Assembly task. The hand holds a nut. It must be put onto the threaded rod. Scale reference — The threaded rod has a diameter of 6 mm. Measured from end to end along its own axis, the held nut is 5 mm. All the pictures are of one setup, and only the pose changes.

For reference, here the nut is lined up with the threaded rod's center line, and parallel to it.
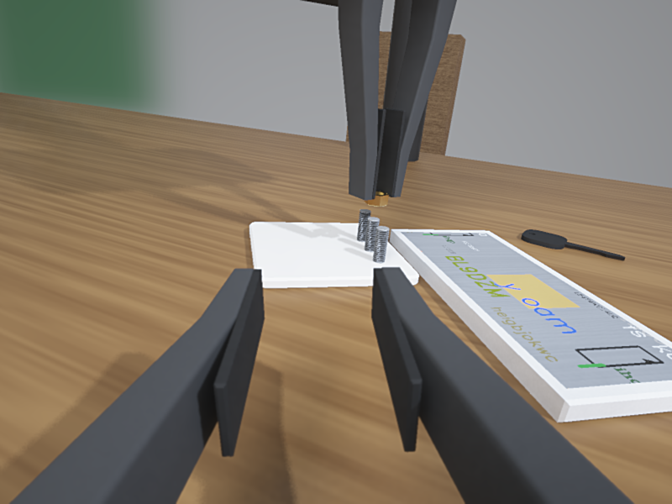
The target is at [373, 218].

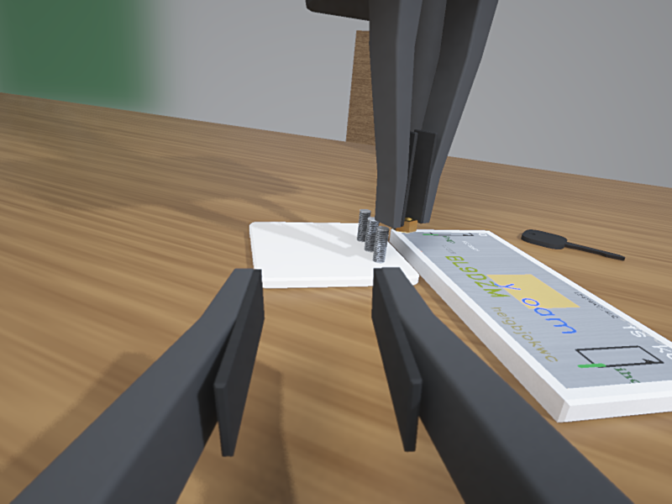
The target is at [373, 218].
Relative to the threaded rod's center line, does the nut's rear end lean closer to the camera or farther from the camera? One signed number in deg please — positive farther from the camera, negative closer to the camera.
4.3

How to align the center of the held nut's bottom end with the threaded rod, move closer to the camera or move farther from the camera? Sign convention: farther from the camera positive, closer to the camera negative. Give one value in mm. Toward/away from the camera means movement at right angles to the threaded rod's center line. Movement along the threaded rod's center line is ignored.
14.1

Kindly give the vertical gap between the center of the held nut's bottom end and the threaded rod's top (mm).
0.6

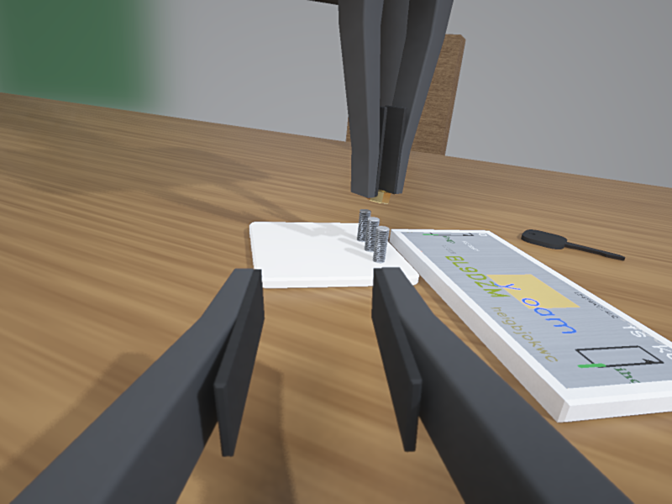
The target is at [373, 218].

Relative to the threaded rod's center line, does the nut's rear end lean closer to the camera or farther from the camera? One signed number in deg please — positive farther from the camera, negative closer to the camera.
7.0

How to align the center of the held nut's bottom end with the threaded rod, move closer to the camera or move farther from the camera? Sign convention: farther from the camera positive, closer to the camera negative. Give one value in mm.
-1.1

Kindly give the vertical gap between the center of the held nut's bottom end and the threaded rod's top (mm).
8.4

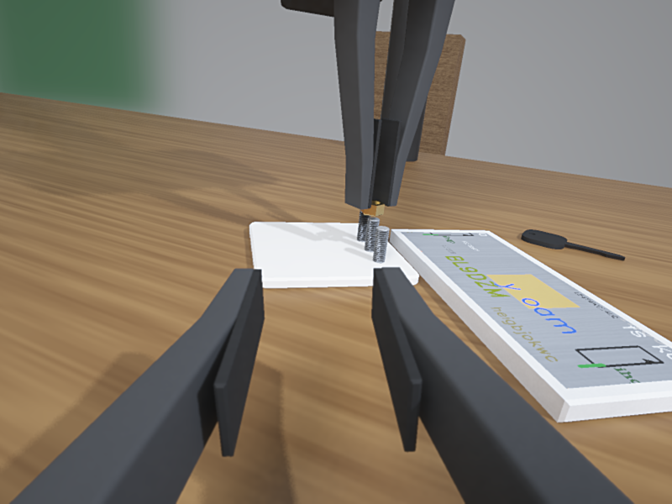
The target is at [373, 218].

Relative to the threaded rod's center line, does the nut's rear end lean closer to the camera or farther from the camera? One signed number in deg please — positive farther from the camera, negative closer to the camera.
-1.0

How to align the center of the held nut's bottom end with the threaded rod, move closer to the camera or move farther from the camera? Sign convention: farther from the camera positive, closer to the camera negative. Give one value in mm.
1.1

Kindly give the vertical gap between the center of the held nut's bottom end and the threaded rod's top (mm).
3.1

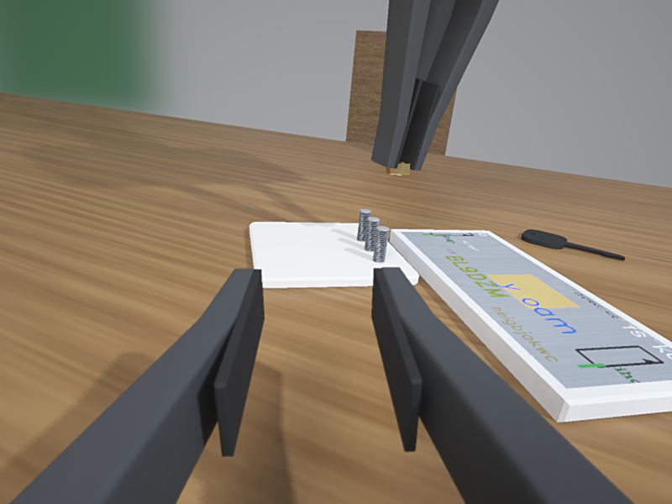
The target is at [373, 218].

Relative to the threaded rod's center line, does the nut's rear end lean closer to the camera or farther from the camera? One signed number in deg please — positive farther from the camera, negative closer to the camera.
4.0

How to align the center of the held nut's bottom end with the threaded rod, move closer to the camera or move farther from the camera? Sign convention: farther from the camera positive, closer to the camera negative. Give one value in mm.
-7.4

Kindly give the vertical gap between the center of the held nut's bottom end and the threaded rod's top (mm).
21.1

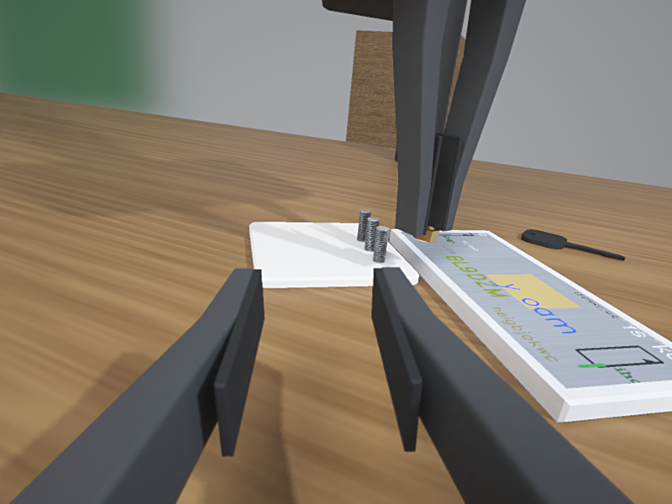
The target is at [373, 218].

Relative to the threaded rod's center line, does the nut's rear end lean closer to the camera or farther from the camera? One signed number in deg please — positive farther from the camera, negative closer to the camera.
2.8

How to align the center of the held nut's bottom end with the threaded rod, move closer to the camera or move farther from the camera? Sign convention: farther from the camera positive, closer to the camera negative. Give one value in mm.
21.6

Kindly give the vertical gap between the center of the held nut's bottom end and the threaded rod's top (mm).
0.6

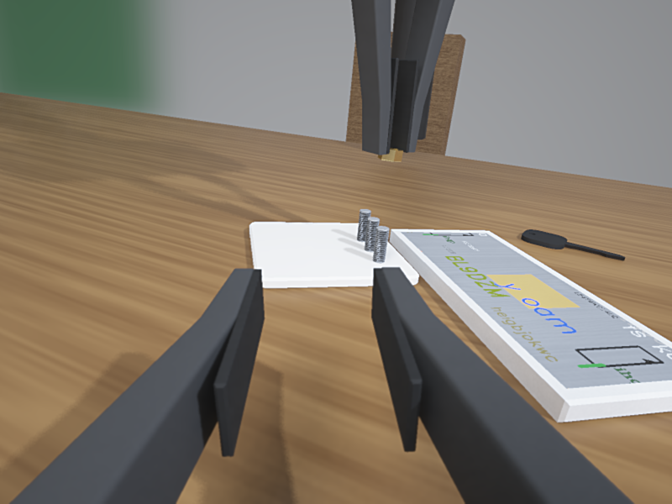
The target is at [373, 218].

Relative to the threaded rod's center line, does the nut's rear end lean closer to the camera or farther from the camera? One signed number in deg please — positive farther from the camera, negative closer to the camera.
2.5

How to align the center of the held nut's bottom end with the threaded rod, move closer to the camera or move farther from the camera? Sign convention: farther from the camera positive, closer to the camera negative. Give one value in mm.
-3.3

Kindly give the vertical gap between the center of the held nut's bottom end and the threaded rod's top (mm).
27.6

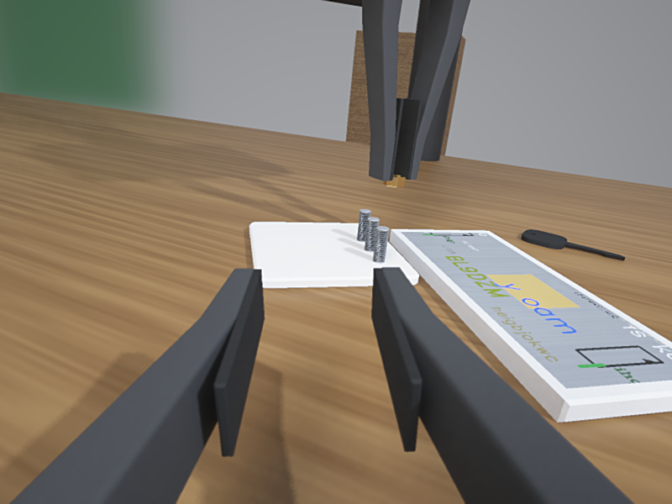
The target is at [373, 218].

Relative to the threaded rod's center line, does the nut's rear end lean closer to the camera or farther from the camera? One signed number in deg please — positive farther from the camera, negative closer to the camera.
2.7

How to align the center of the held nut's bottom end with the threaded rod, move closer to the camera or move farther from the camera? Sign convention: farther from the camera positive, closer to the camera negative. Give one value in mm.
-23.4

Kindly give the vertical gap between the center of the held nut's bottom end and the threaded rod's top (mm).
12.1
